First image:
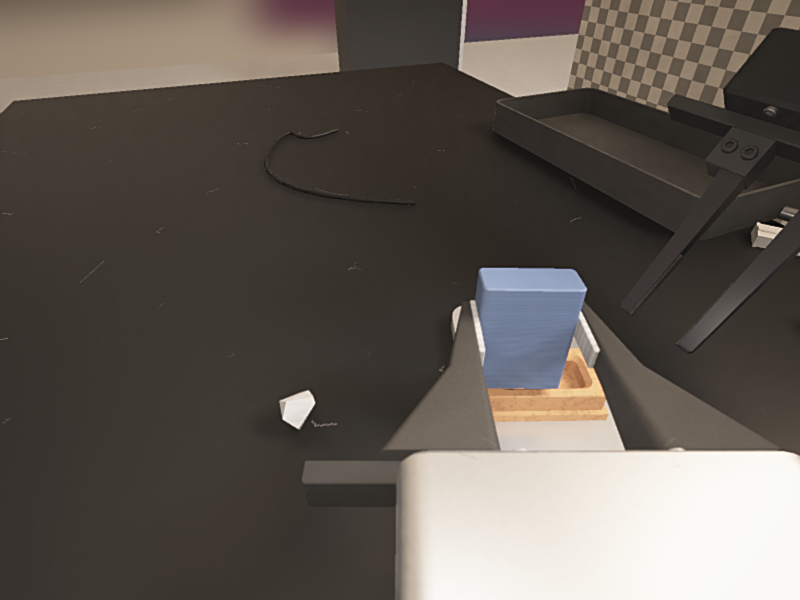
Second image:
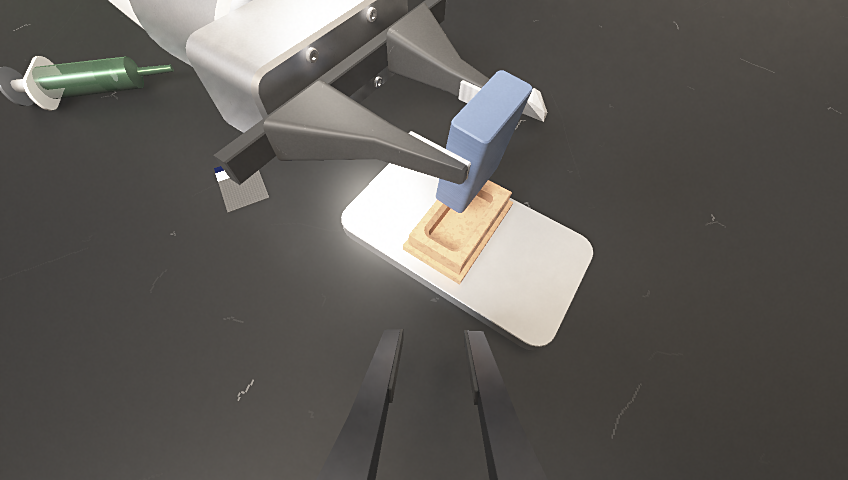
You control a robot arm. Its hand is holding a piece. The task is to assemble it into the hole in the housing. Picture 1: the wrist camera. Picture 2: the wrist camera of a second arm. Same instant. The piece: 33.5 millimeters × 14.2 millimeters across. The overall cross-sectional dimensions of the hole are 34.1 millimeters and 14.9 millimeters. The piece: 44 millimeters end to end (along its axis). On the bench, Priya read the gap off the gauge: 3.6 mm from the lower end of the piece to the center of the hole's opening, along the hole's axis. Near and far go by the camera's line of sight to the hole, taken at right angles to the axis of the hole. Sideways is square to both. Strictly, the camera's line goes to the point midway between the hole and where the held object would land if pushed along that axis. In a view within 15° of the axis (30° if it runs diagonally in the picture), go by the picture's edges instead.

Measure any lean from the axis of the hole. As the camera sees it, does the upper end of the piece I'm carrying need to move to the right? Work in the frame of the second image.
No
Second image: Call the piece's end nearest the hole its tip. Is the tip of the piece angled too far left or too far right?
Too far left
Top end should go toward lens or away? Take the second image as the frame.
away
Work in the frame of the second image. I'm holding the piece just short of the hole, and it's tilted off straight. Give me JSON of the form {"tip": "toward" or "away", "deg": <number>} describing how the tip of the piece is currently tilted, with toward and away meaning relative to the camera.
{"tip": "away", "deg": 2.8}
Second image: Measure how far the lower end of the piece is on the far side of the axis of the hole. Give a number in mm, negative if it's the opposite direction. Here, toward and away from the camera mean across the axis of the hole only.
14.4
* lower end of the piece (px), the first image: [511, 376]
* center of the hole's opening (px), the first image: [540, 370]
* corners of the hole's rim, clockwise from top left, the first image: [494, 358], [576, 356], [588, 384], [500, 385]
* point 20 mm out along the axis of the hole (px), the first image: [550, 334]
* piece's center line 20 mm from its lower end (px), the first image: [519, 335]
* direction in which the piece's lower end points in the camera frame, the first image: [-0.01, 0.83, 0.56]
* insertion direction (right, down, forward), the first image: [0.01, 0.78, 0.62]
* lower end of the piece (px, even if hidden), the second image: [467, 181]
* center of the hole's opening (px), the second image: [462, 212]
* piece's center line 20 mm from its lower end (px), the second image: [477, 151]
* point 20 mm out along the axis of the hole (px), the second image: [469, 182]
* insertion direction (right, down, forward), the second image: [-0.03, 0.49, 0.87]
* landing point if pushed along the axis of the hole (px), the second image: [466, 186]
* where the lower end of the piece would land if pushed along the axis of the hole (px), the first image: [510, 382]
